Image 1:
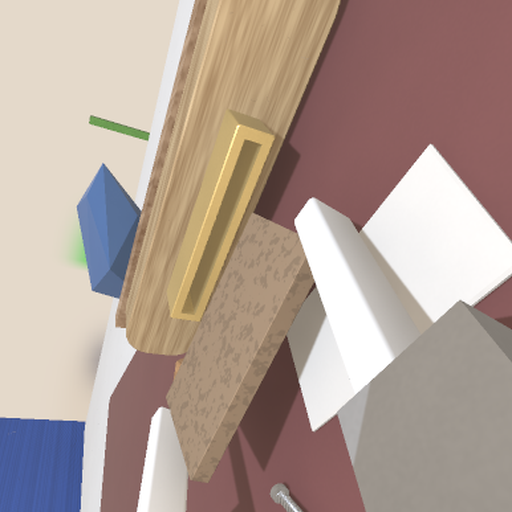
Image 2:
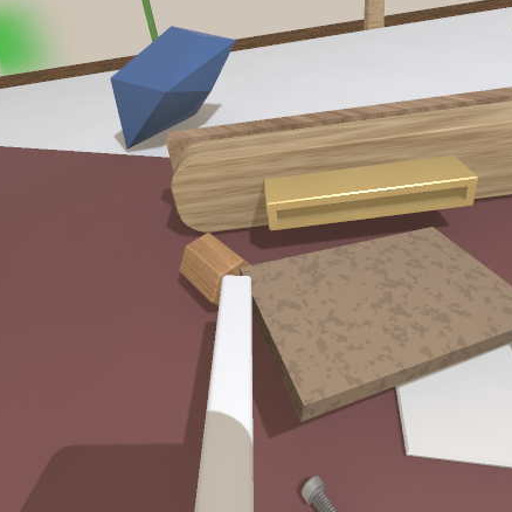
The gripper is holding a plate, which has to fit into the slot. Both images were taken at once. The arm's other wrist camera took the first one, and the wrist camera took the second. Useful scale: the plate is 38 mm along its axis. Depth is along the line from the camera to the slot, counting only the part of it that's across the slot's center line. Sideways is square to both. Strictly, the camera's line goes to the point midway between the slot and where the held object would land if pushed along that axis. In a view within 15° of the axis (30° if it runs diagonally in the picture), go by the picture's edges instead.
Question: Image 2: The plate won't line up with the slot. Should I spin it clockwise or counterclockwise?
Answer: Spin it 10° counterclockwise.
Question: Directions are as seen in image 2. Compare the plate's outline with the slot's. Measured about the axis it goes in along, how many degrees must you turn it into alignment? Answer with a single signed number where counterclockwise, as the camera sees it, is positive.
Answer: +10 degrees
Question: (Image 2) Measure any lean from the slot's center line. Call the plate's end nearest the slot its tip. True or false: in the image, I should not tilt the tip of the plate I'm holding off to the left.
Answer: True
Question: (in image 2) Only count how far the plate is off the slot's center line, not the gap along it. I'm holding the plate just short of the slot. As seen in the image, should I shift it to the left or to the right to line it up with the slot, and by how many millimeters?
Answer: To the right, 14 mm
